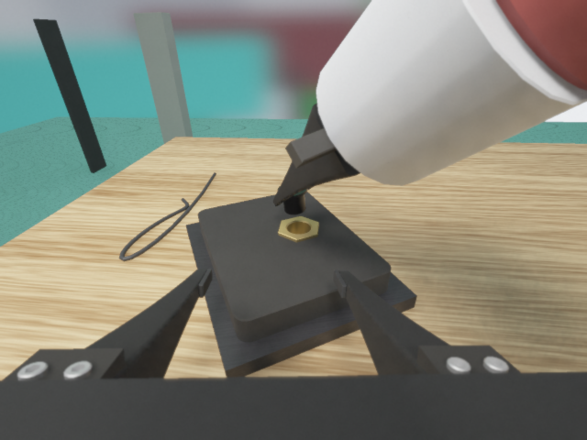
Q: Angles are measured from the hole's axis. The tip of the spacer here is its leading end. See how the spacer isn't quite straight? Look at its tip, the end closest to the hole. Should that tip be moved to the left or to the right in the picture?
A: Left
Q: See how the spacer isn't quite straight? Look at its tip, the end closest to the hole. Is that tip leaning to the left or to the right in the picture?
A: Right
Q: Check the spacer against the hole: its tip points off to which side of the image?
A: Right
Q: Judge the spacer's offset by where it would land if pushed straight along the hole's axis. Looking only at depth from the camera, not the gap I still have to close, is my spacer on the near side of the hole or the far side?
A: It's on the far side.
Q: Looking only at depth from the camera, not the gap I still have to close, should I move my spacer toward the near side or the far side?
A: Toward the near side.
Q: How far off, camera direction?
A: 6 mm too far from the camera.
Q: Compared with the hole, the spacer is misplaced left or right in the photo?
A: Left
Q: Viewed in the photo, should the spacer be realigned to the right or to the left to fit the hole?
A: Right
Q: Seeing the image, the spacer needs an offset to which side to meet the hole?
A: The right
